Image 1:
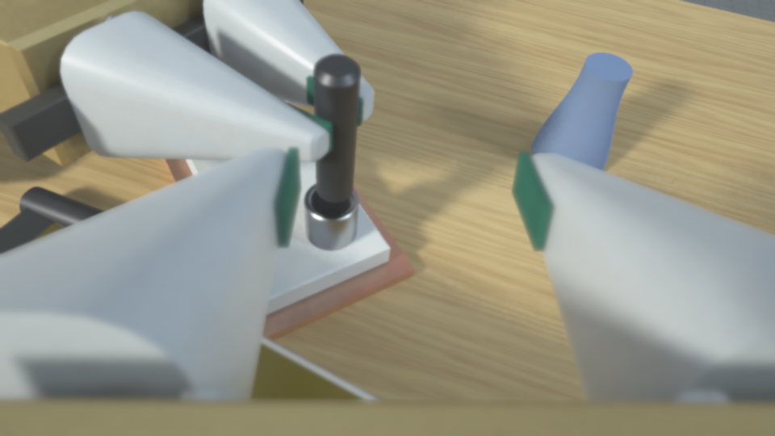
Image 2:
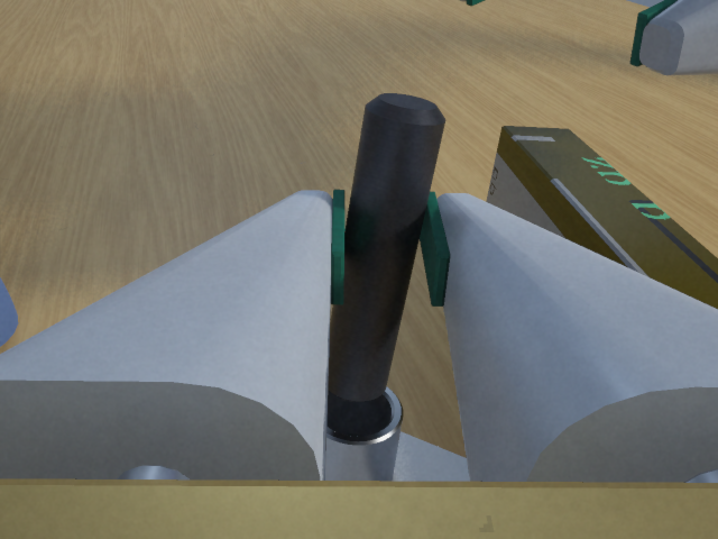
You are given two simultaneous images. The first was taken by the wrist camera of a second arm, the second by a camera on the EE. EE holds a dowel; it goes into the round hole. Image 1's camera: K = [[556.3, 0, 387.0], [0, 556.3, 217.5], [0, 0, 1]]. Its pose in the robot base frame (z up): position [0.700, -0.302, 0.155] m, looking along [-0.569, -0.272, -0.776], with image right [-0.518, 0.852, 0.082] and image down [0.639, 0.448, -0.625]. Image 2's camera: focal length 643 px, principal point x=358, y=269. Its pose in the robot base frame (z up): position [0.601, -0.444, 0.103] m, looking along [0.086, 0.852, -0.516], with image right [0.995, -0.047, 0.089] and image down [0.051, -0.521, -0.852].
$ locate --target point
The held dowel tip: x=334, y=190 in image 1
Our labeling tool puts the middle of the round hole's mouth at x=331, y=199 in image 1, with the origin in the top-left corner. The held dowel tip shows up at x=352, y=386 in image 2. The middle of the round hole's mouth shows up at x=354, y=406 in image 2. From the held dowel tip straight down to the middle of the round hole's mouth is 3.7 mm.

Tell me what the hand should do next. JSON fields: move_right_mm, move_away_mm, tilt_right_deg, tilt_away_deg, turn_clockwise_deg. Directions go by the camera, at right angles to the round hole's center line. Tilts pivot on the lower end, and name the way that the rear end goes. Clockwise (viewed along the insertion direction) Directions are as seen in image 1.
{"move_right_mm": -0.9, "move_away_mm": -0.1, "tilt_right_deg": 0, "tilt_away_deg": 5, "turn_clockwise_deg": 0}
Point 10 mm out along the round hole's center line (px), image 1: x=331, y=176
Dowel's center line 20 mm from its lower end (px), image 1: x=335, y=145
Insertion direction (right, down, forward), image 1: [-0.08, 0.63, 0.78]
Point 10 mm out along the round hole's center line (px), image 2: x=360, y=359
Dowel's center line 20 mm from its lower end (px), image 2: x=373, y=281
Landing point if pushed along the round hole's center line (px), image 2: x=350, y=403
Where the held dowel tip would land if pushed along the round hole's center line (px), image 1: x=334, y=198
